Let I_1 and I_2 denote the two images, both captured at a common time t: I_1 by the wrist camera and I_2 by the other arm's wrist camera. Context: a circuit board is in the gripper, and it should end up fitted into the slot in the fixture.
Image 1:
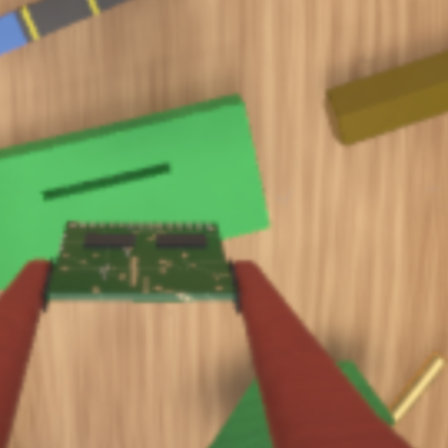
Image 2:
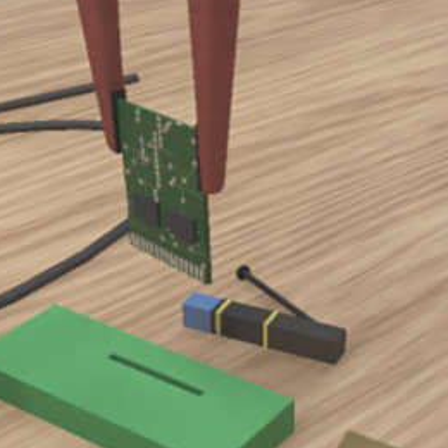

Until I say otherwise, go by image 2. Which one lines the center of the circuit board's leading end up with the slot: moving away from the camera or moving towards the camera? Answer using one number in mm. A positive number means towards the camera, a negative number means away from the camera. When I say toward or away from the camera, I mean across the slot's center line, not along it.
-5

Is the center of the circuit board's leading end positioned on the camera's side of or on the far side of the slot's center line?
Camera's side

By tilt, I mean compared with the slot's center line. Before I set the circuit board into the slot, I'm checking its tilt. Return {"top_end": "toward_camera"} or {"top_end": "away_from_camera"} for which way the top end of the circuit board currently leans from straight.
{"top_end": "away_from_camera"}

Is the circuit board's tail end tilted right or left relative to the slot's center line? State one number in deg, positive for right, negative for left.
0

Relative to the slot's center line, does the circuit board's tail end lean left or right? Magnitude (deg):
0°

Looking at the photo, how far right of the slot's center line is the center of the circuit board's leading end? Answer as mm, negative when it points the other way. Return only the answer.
6

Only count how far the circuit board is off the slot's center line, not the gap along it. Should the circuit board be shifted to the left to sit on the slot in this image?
Yes

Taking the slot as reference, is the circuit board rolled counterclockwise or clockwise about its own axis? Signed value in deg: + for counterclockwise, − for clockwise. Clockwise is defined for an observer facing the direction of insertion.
-14

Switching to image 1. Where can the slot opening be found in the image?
(105, 182)

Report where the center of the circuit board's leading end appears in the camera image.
(141, 225)

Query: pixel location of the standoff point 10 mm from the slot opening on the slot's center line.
(106, 195)

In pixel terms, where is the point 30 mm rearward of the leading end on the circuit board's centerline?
(141, 280)

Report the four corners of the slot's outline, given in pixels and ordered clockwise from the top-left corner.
(41, 191), (168, 162), (170, 172), (43, 201)

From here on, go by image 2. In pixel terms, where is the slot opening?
(155, 373)

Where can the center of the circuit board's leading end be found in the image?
(170, 264)

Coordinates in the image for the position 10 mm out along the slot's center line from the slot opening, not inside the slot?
(152, 342)

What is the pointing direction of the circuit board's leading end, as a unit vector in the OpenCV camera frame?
[-0.01, 0.84, 0.54]

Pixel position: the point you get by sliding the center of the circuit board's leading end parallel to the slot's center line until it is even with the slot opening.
(177, 381)

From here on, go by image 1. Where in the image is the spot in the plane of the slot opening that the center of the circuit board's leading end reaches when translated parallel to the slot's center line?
(134, 174)

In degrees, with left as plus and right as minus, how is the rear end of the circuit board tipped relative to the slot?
+3°

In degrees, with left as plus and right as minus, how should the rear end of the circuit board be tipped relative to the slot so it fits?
-3°
